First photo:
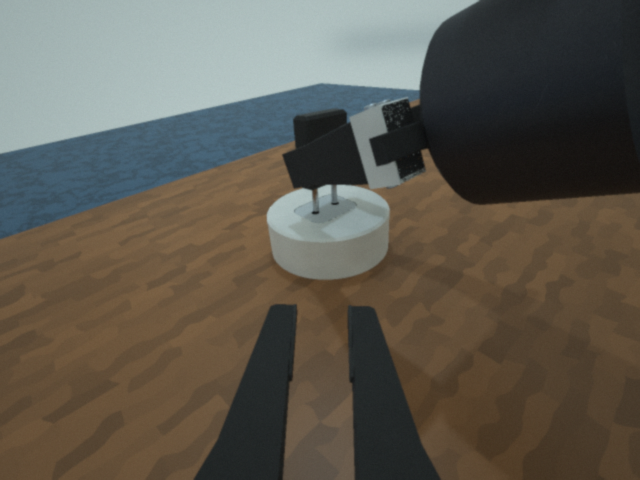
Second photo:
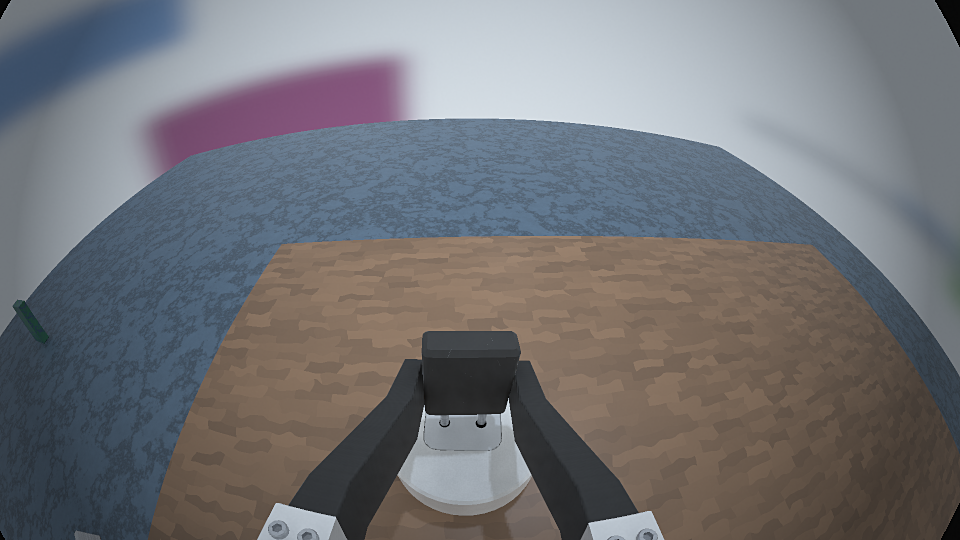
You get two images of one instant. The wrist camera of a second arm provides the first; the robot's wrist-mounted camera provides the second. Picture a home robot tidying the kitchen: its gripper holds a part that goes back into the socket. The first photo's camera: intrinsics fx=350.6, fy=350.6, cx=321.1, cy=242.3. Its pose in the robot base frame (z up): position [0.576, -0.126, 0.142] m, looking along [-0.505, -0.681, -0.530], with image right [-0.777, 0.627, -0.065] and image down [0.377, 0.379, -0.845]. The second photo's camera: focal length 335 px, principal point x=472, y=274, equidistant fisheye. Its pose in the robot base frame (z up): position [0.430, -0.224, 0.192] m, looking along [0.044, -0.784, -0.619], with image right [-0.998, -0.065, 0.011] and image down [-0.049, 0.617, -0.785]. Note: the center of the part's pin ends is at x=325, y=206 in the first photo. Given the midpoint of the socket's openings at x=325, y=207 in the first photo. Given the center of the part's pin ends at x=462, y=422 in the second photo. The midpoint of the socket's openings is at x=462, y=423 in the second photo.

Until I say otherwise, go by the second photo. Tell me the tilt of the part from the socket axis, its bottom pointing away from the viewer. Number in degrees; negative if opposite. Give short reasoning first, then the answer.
If it were straight, the part would be seen about 26° from end-on
It's seen about 30° from end-on
Its top leans 30 - 26 = 4° away from the viewer, so its bottom points toward the viewer
=> -4
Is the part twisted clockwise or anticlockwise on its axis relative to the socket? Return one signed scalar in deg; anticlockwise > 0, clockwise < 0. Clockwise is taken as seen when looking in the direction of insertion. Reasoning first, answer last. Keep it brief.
Across its bottom, its midline runs from x=440, y=422 to x=485, y=421
Matched to the socket, that would run from x=440, y=421 to x=485, y=423
So it's rolled about 5° anticlockwise
=> 5
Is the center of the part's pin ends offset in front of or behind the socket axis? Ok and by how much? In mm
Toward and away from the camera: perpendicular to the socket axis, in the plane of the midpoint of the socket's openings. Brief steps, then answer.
The second photo: bottom at x=462, y=422, socket at x=462, y=423
The first photo: bottom at x=325, y=206, socket at x=325, y=207
Let g be the gap along the axis, d the offset away from the second photo's camera, and s the offset to the right in the second photo
s ≈ 0.0 mm
In the second photo it looks 0.3 mm out along the axis: 0.44 g + 0.9 d = 0.3
In the first photo it looks 0.8 mm out along the axis: 0.9 g + 0.32 d + 0.31 s = 0.8
Solving: g = 0.9 mm, d = -0.1 mm
=> 0.1 mm in front
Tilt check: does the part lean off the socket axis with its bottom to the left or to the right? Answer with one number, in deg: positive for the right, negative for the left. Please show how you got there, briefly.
Bottom at x=462, y=422
50 mm back along its center line: x=469, y=362
If it were straight, that would be at x=461, y=367
The difference has a component of 8.1 px to the right
At about 2.47 px/mm, that's 8.1 / 2.47 = 3.3 mm
Its top leans asin(3.3 / 50) = 4° that way, so its bottom points to the left
=> -4
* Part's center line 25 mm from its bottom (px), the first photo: x=323, y=172
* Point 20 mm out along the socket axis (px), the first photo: x=323, y=181
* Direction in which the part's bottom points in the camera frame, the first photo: [0.06, 0.89, 0.46]
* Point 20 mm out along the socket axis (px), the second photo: x=462, y=404
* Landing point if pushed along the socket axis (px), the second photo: x=462, y=423
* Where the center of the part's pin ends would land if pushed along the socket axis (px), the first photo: x=325, y=207
